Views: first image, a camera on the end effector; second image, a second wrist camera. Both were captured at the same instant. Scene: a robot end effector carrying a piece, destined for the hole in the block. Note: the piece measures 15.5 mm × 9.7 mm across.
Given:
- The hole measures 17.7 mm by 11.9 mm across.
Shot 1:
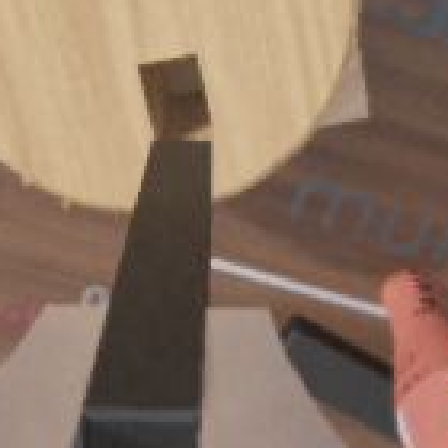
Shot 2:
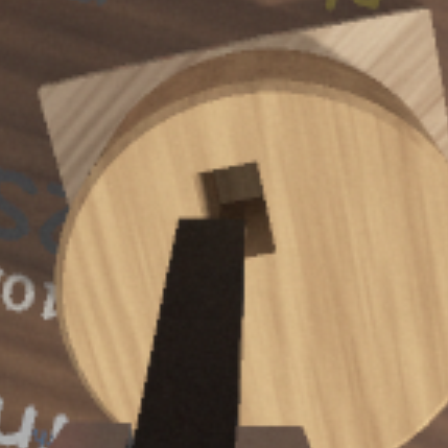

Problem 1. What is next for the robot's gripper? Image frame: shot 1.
Swing the piece's back end 3.2° further from the camera, pivoting on its tip. Roll it 13.0° anticlockwise, as seen from its back end. Shift the piece 3.0 mm to the left and 2.6 mm nearer to the camera. Then slide it straight in.
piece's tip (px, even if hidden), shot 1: [182, 184]
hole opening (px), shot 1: [177, 102]
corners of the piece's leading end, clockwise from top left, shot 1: [157, 142], [209, 143], [207, 225], [157, 224]
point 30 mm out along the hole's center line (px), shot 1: [168, 156]
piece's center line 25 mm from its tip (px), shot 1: [175, 243]
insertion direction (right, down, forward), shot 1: [0.00, -0.41, 0.91]
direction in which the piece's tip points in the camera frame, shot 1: [0.00, -0.36, 0.93]
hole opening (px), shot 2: [234, 213]
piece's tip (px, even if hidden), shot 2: [211, 265]
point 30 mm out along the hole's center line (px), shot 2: [230, 272]
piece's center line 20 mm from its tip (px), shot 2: [205, 326]
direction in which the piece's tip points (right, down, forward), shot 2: [0.00, -0.46, 0.89]
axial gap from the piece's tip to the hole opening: 35.0 mm
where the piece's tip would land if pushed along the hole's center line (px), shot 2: [220, 197]
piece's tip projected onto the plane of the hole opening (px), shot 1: [190, 117]
